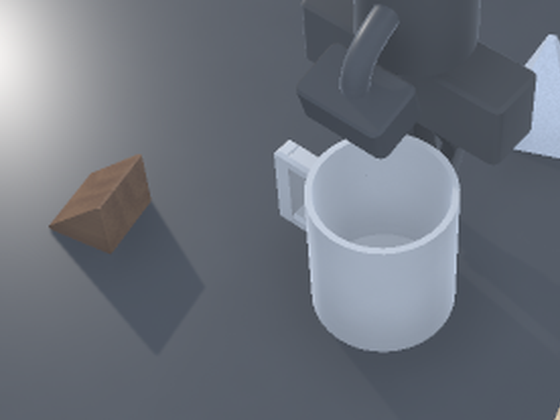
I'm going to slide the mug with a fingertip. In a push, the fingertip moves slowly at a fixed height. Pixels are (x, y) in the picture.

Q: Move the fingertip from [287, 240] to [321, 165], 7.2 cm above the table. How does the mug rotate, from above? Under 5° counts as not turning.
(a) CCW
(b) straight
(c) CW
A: c
